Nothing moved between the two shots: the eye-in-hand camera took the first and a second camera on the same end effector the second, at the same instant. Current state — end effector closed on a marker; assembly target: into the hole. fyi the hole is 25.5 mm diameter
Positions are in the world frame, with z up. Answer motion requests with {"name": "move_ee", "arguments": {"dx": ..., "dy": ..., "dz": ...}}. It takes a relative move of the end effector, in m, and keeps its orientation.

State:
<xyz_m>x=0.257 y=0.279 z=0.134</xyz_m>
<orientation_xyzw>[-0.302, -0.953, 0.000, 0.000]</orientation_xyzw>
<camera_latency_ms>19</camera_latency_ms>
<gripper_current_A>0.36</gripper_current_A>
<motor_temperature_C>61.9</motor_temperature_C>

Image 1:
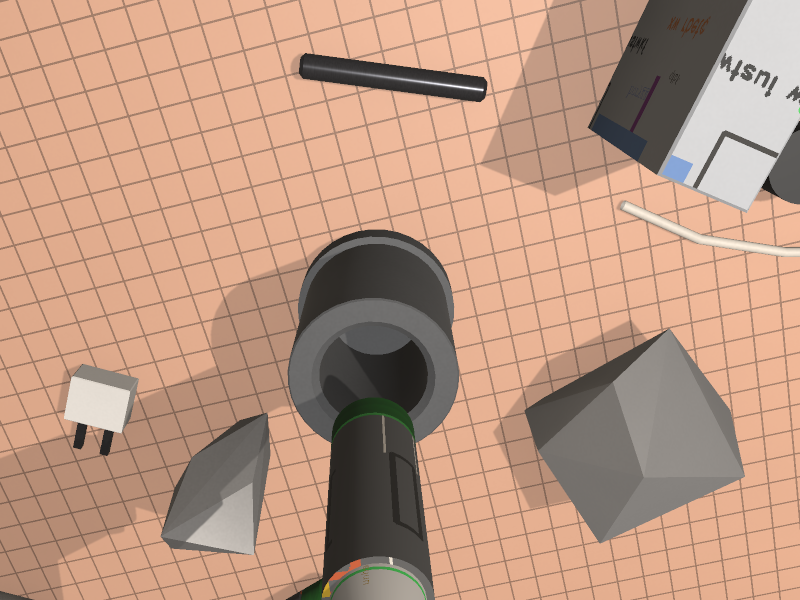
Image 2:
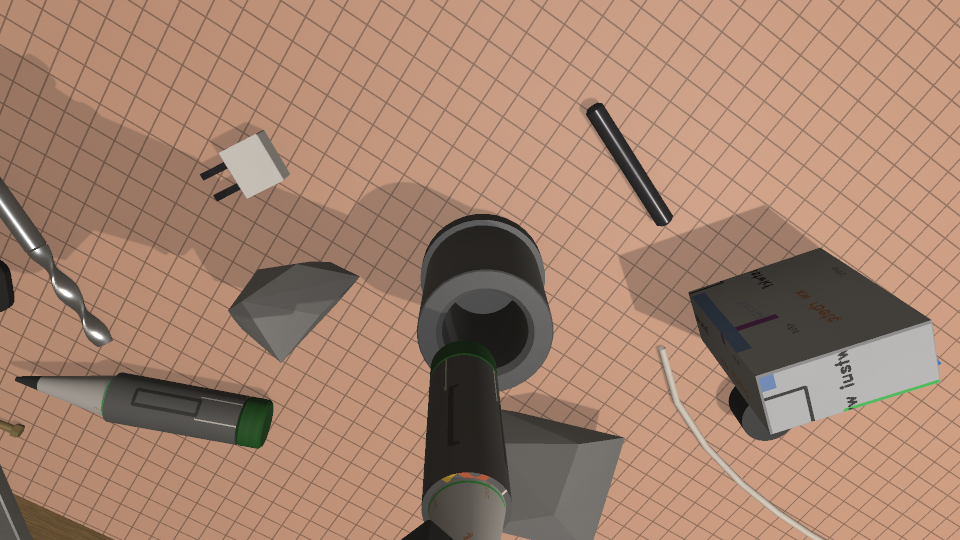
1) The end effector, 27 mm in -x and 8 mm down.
{"name": "move_ee", "arguments": {"dx": -0.027, "dy": 0.000, "dz": -0.008}}
